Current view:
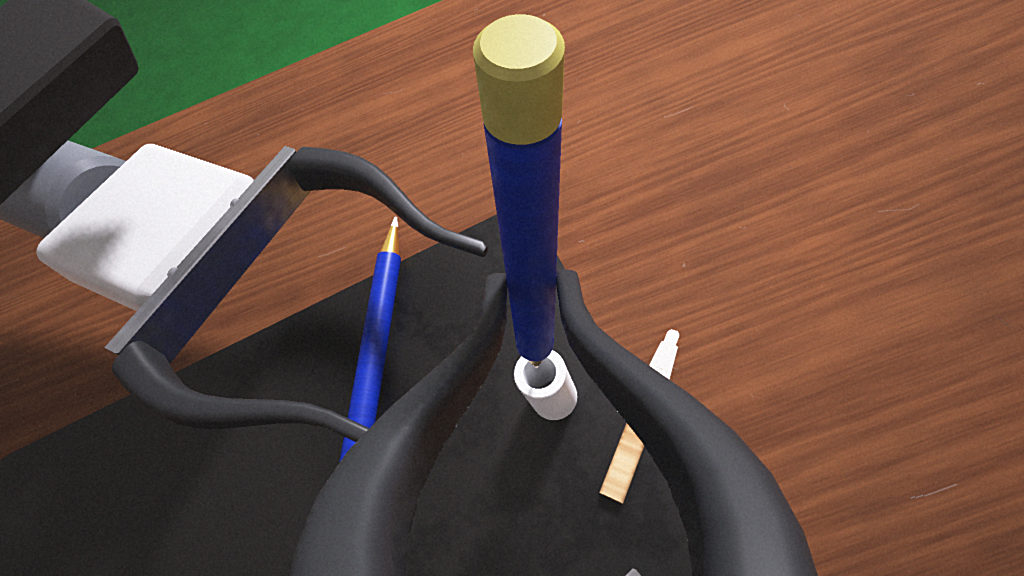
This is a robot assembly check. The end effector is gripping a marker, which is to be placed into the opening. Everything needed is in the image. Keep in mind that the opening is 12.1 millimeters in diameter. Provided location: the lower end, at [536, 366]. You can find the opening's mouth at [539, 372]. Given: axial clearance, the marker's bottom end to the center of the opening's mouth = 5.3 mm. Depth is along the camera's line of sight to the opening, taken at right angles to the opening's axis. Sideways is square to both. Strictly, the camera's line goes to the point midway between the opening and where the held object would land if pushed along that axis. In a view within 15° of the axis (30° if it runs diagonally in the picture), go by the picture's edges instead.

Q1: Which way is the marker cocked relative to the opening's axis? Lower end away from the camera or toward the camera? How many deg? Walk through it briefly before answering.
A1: Lower end at [536, 366]
50 mm back along its center line: [533, 308]
If it were straight, that would be at [499, 304]
The difference has a component of 18.7 px toward the camera
At about 3.37 px/mm, that's 18.7 / 3.37 = 5.5 mm
Its rear end leans asin(5.5 / 50) = 6° that way, so its lower end points away from the camera
Final answer: Away, 6°
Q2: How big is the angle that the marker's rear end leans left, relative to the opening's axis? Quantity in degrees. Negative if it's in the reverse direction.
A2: -8
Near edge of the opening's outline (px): [547, 386]
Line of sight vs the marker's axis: 17°
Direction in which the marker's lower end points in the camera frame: [0.04, 0.43, 0.90]
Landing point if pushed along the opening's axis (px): [539, 371]
